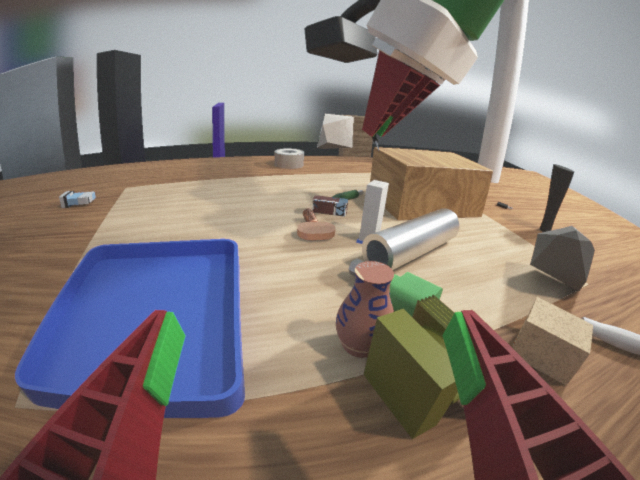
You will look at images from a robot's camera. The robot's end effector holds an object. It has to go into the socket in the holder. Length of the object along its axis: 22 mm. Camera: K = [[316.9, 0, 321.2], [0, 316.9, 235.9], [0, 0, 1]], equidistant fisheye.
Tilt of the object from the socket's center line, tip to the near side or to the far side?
Near side
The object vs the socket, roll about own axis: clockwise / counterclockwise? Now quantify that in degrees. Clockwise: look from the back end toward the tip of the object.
Unclear from this view: probably between 15.0° clockwise and 28.0° counterclockwise. A closer look or another angle would help.
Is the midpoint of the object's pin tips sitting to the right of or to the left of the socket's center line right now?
Left
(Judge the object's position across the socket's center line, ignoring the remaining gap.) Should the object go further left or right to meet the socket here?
right
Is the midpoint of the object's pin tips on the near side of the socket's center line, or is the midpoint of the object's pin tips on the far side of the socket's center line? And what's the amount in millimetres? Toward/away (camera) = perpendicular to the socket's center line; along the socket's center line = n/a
Can't tell exactly from this view: probably between 11.0 mm to the near side and 5.0 mm to the far side. I'd look again from closer, or from another side.
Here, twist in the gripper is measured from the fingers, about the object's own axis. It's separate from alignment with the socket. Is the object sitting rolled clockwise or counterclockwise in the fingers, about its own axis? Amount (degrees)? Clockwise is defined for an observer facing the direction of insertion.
Hard to tell from this view: somewhere between 10.0° counterclockwise and 53.0° counterclockwise. I'd look again from closer, or from another side.
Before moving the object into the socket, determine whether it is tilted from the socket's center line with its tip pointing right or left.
Right
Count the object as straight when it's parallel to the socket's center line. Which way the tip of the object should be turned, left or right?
It should be turned to the left.
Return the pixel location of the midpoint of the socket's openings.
[378, 183]
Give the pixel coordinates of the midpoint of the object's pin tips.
[378, 150]
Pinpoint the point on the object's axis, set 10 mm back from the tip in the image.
[374, 138]
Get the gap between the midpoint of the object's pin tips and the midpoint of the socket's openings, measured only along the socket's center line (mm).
26.2 mm
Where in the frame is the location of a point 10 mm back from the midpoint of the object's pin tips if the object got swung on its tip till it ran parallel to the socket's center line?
[380, 137]
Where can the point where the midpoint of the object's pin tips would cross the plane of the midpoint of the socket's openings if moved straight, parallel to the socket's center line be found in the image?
[374, 182]
